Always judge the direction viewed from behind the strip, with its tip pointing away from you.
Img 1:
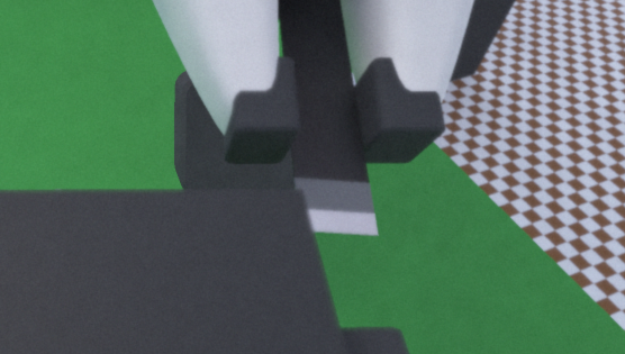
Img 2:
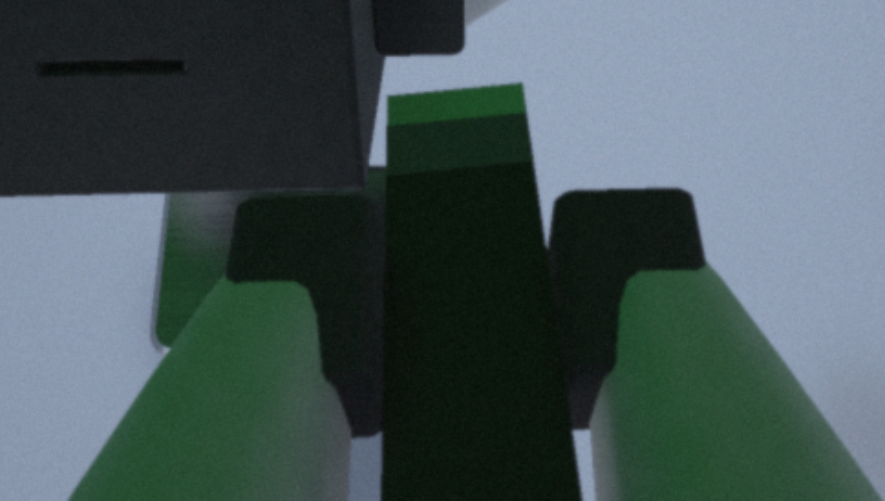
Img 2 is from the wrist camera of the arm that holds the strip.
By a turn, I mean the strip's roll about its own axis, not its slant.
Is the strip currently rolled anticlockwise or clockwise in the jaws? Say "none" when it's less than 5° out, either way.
none

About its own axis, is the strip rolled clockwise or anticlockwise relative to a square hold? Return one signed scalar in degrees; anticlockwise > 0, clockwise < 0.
3.9
